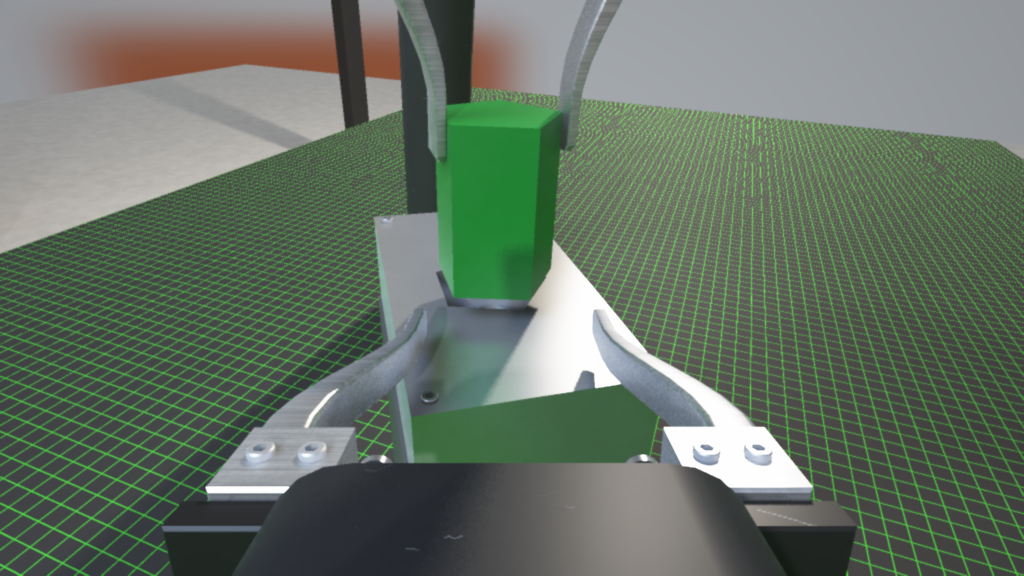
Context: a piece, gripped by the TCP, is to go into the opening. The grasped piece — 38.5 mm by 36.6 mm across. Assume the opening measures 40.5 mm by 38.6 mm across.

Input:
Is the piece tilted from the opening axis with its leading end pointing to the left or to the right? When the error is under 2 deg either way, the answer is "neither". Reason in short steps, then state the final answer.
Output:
Leading end at [494, 274]
50 mm back along its center line: [497, 121]
If it were straight, that would be at [497, 121]
The difference has a component of 0.0 px to the left
At about 3.45 px/mm, that's 0.0 / 3.45 = 0.0 mm
Its rear end leans asin(0.0 / 50) = 0° that way
Answer: neither
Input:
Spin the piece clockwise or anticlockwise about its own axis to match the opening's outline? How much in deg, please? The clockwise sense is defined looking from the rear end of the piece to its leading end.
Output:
1 deg clockwise
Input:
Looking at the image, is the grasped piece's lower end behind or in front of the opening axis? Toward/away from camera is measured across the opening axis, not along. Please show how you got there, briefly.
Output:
Leading end at [494, 274], opening at [489, 283]
Gap along the axis ≈ 8.4 mm
Pushed straight in, it lands at [493, 296]
Its miss has a component of 12.9 px toward the viewer
Scale that way ≈ 1.4 px/mm
Offset = 12.9 / 1.4 = 9.2 mm
Answer: In front
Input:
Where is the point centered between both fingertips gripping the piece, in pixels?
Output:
[503, 152]
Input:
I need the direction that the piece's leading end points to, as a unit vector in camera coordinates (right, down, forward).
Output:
[-0.03, 0.87, 0.49]
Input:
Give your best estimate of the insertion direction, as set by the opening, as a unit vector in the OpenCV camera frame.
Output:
[-0.03, 0.87, 0.49]
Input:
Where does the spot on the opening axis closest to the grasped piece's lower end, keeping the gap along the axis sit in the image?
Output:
[490, 262]
